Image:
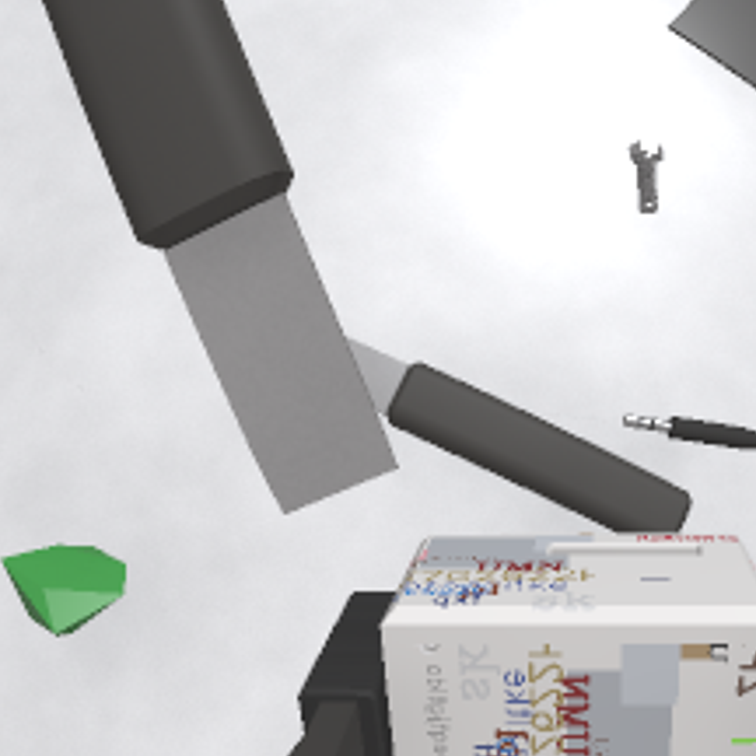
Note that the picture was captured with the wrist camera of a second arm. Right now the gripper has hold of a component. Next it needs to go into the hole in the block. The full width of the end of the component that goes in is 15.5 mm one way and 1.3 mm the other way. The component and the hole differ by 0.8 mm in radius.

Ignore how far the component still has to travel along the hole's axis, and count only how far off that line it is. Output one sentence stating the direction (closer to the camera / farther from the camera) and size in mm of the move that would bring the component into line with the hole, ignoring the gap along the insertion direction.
Move it 6 mm closer to the camera.
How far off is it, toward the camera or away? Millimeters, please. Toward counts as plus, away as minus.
-6 mm
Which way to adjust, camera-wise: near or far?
Near.
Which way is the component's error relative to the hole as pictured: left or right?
Left
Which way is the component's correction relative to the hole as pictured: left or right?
Right
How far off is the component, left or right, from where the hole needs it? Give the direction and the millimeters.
33 mm left
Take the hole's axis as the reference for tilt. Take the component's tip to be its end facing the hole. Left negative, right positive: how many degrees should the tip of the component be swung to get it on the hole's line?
-19°
